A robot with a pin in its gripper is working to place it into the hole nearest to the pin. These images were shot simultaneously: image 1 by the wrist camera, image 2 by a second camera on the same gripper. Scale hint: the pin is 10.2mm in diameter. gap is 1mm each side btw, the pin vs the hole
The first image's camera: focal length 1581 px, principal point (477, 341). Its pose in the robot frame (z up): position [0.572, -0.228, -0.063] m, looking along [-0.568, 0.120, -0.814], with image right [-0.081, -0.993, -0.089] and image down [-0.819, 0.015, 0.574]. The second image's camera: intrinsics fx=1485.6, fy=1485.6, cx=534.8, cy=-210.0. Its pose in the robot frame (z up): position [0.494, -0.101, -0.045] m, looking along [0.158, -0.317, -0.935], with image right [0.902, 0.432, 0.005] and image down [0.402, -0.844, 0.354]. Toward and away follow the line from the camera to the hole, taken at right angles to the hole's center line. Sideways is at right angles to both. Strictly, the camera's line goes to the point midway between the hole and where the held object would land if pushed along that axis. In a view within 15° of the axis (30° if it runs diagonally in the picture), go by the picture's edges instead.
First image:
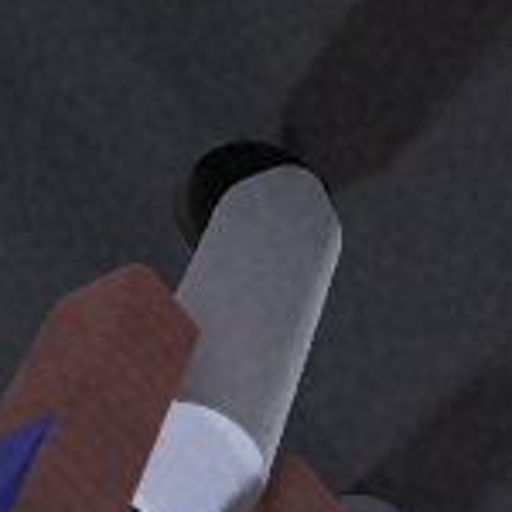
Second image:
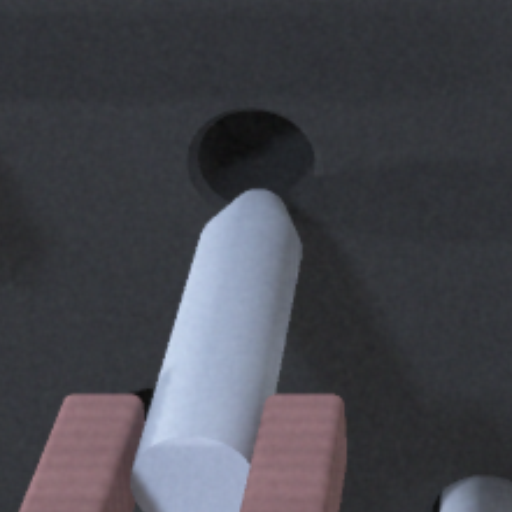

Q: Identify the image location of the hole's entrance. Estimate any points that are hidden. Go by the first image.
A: (254, 211)
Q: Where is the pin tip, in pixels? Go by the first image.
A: (292, 194)
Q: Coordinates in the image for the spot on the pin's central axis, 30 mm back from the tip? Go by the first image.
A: (205, 415)
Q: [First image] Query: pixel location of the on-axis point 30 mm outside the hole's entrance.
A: (163, 435)
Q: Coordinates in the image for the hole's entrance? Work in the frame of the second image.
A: (255, 165)
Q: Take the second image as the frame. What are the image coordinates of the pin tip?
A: (259, 211)
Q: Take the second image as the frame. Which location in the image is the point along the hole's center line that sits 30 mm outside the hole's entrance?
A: (194, 376)
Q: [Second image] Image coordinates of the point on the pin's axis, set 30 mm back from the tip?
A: (205, 433)
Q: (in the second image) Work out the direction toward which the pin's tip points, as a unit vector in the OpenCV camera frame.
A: [-0.02, -0.36, 0.93]
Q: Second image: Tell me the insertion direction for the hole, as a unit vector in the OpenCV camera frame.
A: [-0.01, -0.35, 0.94]
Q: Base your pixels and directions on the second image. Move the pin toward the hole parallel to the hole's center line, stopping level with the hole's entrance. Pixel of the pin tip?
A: (262, 202)
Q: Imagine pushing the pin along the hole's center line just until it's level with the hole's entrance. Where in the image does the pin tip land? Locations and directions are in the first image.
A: (295, 185)
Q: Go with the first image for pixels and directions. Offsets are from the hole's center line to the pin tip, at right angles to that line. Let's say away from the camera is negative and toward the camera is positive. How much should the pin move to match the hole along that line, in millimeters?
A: -3.8 mm
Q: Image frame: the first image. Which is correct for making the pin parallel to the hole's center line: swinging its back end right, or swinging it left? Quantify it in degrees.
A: Right, 1 degree
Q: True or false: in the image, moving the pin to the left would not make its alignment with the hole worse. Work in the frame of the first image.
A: True
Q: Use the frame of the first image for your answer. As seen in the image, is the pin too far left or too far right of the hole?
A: Too far right
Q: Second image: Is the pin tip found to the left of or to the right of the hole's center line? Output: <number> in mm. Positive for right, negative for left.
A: 1.7
